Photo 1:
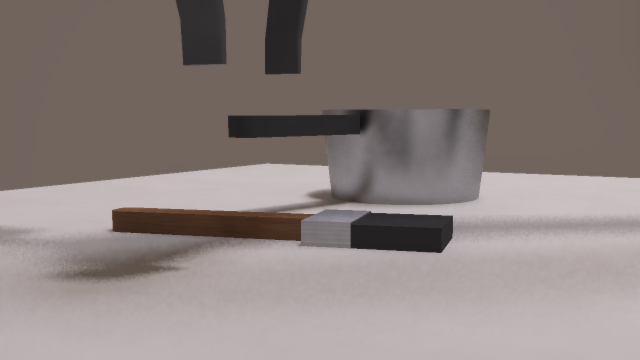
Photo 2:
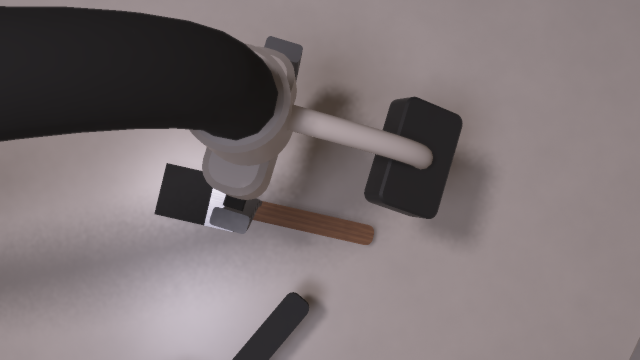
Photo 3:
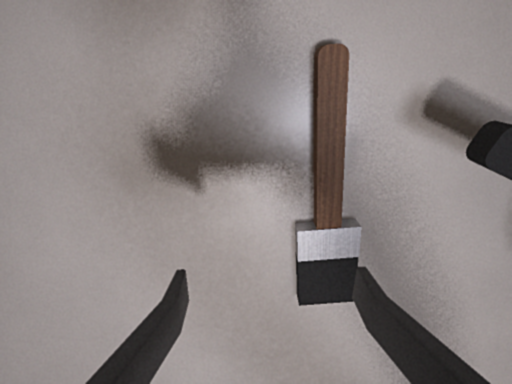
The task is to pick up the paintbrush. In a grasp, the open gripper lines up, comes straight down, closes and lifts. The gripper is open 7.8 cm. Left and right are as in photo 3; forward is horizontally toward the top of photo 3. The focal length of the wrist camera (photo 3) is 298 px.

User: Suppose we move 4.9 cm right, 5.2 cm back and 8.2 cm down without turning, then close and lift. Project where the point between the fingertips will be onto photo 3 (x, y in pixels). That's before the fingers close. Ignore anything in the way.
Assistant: [324, 264]

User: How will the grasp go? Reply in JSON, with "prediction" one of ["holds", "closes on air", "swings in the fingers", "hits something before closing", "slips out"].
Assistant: {"prediction": "holds"}

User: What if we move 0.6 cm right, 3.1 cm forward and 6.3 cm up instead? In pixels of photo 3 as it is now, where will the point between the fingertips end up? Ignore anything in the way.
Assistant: [317, 363]

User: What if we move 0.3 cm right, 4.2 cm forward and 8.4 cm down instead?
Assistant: [268, 149]

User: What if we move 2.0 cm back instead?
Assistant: [270, 316]

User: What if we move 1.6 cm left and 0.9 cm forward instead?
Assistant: [236, 269]
